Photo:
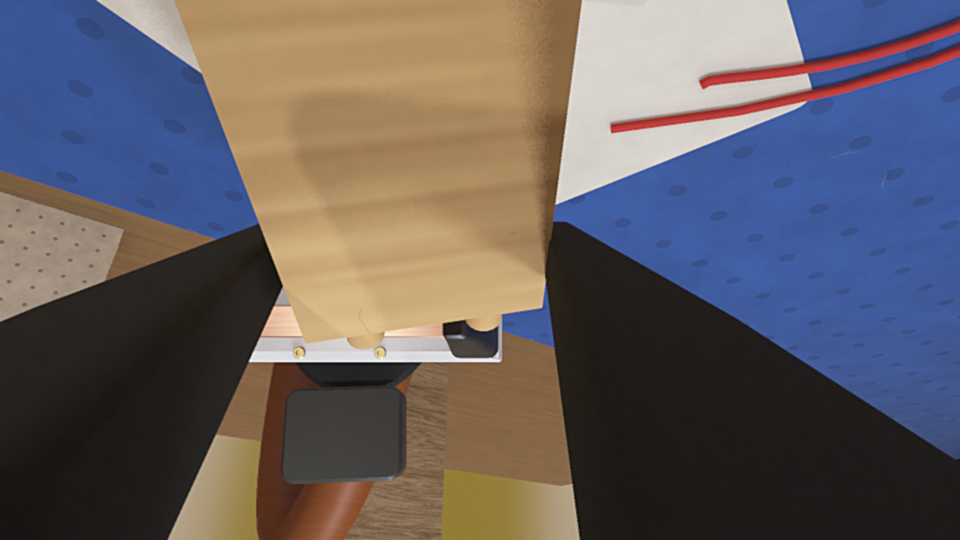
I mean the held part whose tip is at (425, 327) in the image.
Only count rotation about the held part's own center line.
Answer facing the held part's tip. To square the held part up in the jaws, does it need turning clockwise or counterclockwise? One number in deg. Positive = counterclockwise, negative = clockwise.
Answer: 12
